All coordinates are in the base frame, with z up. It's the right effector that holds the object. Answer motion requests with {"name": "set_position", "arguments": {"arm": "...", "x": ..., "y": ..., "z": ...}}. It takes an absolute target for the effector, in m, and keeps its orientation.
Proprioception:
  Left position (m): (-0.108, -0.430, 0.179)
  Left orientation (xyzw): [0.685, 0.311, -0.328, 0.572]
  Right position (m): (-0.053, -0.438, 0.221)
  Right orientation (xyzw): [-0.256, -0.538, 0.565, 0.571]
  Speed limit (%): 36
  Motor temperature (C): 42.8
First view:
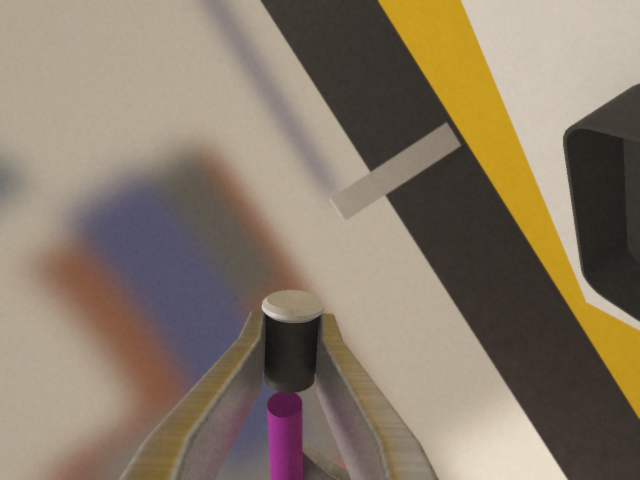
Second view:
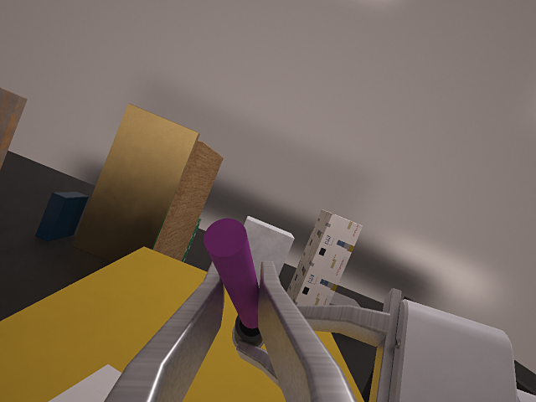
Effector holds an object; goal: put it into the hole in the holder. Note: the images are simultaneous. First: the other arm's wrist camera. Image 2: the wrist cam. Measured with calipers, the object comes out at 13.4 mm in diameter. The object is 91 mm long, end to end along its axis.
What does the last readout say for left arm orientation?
[0.685, 0.311, -0.328, 0.572]
